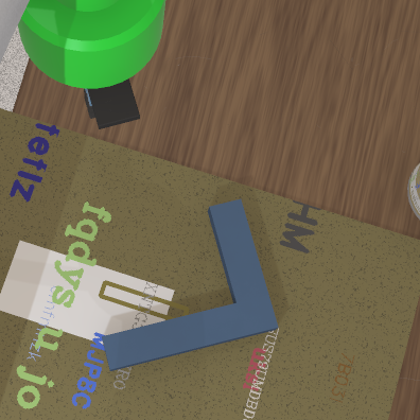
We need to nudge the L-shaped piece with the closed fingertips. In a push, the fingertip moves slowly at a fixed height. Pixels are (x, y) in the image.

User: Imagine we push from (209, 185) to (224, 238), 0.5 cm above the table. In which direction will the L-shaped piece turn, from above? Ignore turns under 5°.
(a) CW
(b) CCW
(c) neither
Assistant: a
